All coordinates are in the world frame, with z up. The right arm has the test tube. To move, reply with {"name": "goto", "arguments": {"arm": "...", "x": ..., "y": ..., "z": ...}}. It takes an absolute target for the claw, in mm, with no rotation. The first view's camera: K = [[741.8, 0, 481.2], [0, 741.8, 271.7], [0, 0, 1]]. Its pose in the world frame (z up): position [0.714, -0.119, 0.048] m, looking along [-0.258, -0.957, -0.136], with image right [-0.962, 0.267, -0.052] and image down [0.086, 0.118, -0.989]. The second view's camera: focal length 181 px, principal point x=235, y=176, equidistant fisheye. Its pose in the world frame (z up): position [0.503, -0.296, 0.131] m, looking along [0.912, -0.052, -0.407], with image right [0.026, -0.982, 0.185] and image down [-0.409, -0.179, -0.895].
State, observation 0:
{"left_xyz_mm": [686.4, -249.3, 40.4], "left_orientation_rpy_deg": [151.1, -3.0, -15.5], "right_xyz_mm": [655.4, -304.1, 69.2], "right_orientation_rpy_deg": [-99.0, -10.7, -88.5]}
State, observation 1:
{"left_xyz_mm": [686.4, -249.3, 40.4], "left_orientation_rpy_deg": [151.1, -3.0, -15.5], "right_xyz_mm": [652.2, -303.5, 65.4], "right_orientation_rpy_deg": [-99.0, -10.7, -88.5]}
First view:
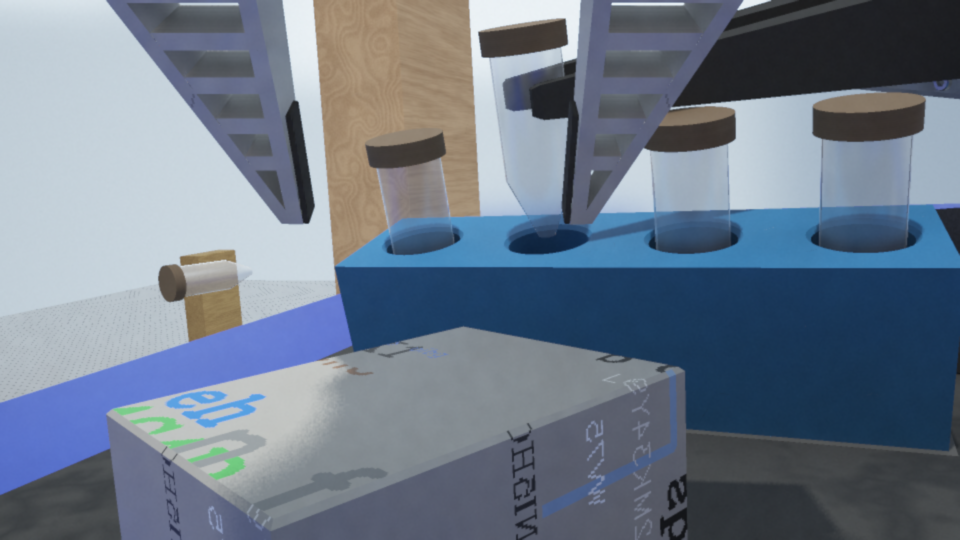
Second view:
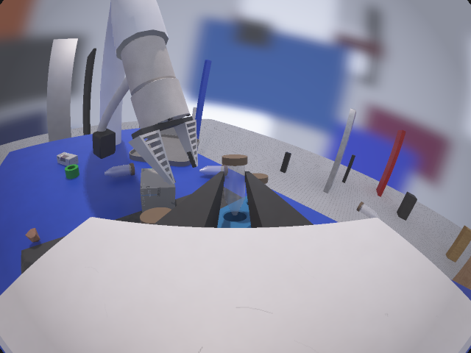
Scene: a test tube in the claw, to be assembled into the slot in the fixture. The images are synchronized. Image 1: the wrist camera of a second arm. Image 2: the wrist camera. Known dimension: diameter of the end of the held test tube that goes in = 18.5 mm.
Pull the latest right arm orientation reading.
[-99.0, -10.7, -88.5]
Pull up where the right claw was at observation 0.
[655.4, -304.1, 69.2]
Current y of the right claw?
-303.5 mm
